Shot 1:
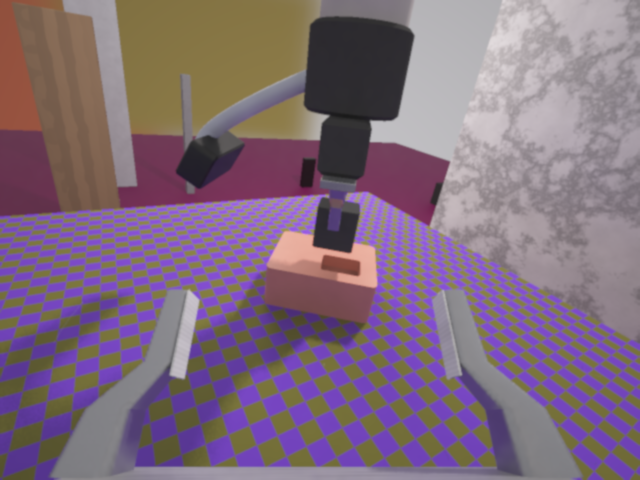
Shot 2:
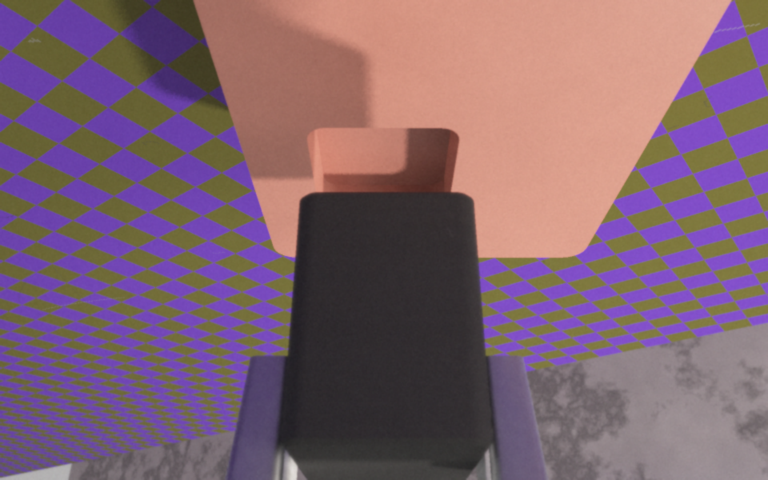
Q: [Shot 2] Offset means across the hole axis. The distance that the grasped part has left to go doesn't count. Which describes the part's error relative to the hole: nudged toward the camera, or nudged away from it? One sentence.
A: It's nudged toward the camera.
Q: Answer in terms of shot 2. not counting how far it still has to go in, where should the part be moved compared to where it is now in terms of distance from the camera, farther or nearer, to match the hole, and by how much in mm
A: farther, 11 mm
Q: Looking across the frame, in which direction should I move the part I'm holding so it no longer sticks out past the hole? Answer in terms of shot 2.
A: To the left.
